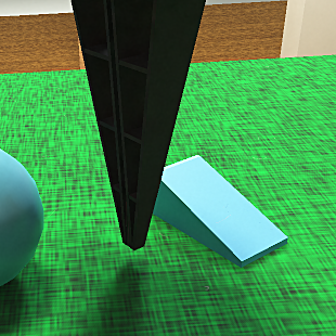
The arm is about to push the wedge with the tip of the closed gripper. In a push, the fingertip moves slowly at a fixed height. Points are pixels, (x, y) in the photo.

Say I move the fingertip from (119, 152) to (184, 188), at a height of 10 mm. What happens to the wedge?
It slides along with almost no turn.
